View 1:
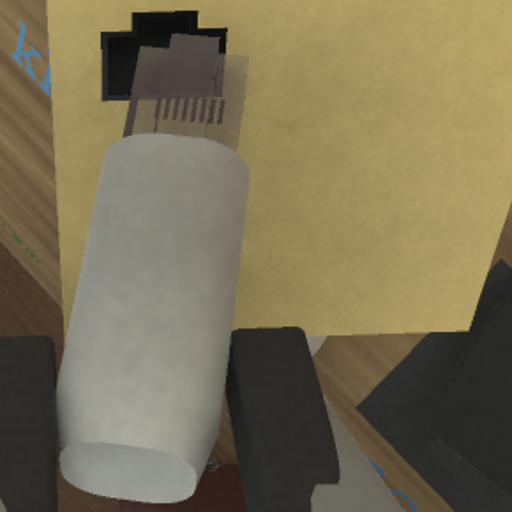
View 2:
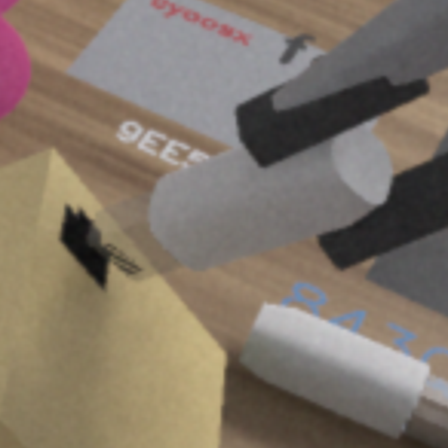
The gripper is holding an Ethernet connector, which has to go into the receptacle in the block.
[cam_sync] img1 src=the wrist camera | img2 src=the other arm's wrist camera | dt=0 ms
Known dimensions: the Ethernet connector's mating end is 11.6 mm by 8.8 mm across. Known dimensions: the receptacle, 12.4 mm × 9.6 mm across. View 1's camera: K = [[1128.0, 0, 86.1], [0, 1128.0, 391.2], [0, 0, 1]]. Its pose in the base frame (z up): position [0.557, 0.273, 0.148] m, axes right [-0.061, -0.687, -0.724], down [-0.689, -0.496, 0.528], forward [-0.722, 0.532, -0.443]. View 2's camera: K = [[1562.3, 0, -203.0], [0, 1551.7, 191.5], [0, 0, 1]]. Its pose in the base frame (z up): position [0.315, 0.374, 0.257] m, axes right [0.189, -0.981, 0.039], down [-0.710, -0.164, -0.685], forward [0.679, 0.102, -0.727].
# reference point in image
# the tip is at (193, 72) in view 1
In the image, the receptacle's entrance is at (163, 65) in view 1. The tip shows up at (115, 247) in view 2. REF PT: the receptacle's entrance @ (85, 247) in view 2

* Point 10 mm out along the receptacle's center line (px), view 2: (138, 229)
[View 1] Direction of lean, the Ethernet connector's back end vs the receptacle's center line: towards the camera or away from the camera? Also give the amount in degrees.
Away, 10°
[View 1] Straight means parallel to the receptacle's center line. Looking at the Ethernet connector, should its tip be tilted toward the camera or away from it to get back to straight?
away
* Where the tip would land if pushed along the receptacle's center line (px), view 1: (190, 54)
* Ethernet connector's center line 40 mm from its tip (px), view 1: (141, 388)
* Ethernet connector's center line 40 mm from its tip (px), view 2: (311, 178)
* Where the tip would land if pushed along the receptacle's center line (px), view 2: (96, 253)
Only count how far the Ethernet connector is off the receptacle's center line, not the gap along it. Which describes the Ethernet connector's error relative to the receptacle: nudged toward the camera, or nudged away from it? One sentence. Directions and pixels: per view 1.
It's nudged toward the camera.
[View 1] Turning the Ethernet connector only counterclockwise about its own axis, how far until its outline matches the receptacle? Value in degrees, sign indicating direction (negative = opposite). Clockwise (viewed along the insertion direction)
0
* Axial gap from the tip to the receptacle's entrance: 3.6 mm
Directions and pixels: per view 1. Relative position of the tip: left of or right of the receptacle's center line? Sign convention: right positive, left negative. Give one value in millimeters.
3.2
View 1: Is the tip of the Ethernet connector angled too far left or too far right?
Too far right
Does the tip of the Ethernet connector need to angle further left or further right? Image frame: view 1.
Further left
